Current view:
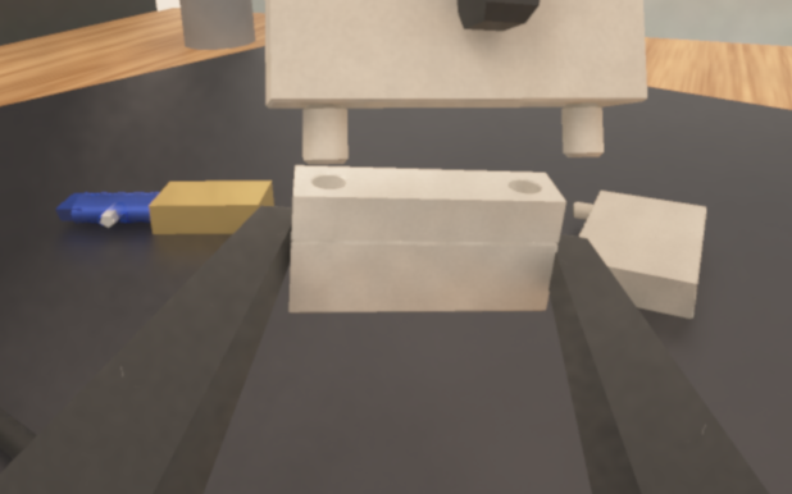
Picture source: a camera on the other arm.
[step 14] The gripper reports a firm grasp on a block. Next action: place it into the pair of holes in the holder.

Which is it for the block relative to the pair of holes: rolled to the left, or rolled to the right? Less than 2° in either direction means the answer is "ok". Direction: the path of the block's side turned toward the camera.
right

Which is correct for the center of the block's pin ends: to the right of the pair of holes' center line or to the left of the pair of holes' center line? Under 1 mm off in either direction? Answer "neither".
right

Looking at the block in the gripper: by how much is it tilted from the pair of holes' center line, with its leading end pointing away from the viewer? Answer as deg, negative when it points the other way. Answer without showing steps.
-22.8

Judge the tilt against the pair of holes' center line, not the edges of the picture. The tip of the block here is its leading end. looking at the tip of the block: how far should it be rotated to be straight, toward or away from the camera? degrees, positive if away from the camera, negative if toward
+22.8°

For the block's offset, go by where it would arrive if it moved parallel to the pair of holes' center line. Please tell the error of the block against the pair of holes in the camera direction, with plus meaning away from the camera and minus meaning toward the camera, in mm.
-29 mm

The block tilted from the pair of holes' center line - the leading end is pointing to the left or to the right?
right
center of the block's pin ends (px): [461, 160]
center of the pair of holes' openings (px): [429, 183]
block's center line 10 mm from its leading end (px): [459, 85]
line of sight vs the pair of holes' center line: 64.5°
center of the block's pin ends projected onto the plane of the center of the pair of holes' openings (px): [447, 274]
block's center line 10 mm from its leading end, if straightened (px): [470, 89]
